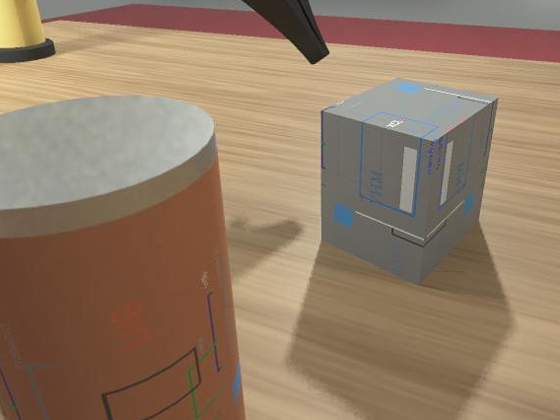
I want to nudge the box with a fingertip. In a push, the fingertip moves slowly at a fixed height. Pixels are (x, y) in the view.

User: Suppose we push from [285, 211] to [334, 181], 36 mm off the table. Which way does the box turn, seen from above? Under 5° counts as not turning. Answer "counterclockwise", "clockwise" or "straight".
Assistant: clockwise
